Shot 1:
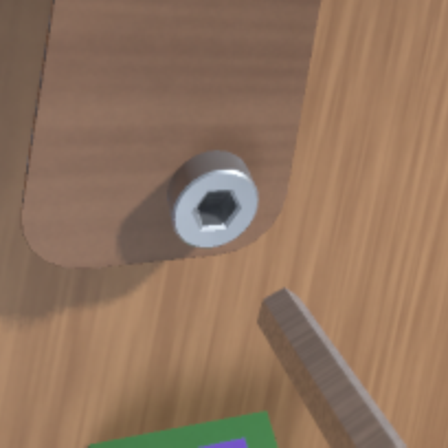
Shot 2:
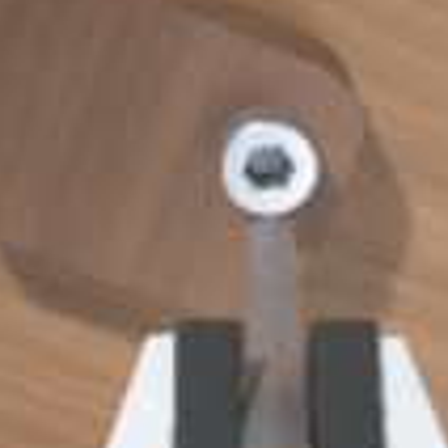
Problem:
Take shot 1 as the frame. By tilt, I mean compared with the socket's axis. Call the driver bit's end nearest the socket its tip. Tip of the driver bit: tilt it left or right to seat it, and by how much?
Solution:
Right by 6°

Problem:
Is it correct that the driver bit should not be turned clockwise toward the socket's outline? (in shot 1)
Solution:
No

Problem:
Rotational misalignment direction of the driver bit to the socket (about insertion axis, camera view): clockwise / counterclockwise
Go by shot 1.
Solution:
counterclockwise

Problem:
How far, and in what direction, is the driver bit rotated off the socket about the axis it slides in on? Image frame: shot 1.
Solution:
22 degrees counterclockwise

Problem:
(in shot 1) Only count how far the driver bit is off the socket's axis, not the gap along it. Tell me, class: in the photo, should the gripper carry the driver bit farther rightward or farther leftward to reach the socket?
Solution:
It should carry it farther leftward.

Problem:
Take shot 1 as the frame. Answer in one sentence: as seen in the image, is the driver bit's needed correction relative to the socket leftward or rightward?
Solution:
Its needed correction is leftward.

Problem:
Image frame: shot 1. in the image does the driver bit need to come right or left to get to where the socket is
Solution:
left

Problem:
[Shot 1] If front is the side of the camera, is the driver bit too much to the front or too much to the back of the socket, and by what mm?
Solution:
Too much to the front, 1 mm.

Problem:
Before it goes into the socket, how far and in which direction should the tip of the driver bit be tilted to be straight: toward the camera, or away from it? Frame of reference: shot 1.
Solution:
3° toward the camera

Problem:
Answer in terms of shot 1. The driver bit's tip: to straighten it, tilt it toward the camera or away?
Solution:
Toward, by 3°.

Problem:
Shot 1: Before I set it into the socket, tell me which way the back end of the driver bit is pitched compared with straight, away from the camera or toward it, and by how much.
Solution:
Toward the camera by 3°
